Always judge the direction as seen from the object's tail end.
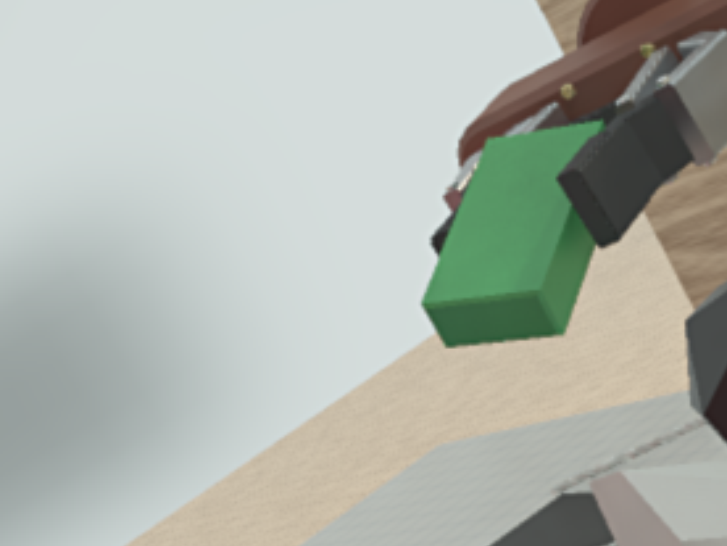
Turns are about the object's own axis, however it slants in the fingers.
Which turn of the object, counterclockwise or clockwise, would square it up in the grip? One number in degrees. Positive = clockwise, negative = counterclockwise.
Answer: 16.3

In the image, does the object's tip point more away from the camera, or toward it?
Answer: Toward
